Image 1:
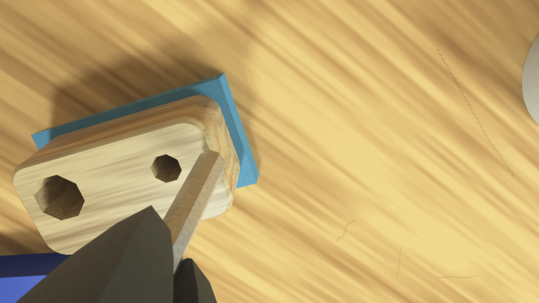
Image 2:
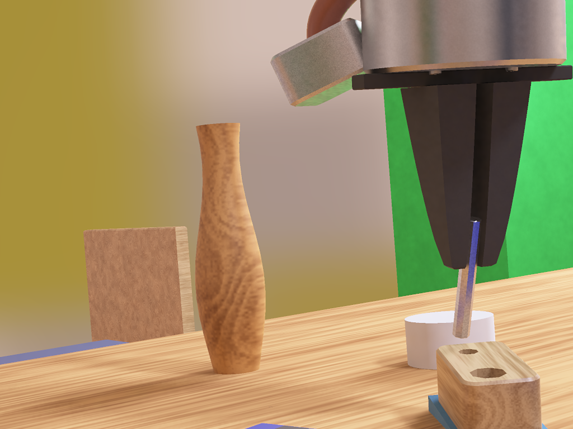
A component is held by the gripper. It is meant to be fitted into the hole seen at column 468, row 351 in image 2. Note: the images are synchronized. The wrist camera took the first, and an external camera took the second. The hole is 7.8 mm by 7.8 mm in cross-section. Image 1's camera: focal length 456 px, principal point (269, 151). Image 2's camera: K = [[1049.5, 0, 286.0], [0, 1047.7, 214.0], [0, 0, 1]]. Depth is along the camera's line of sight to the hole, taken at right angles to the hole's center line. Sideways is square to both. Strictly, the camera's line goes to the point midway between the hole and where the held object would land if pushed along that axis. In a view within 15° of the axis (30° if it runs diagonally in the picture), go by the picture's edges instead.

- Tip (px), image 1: (212, 161)

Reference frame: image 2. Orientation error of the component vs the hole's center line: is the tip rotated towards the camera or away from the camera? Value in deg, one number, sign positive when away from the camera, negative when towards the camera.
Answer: 8
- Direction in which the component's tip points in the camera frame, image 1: [0.17, -0.51, 0.84]
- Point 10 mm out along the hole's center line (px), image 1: (156, 185)
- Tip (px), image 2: (460, 335)
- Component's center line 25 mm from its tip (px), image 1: (180, 224)
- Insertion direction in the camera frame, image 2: [0.07, 0.99, 0.13]

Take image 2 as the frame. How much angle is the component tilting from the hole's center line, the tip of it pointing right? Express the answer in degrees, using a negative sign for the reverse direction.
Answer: -8

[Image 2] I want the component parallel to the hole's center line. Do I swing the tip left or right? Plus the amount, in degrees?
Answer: Right, 8°
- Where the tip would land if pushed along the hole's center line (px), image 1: (214, 156)
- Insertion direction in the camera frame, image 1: [0.04, -0.38, 0.92]
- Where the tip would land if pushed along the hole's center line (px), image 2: (461, 343)
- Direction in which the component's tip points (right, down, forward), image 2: [-0.05, 0.96, 0.29]
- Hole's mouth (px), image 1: (166, 168)
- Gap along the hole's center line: 0.35 cm
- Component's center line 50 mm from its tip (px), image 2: (472, 224)

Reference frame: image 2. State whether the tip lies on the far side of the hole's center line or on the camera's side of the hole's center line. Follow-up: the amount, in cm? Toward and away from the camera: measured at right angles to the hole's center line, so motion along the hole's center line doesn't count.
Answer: Far side, 1.34 cm

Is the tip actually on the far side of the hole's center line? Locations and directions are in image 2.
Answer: Yes
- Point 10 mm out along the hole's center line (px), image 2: (467, 328)
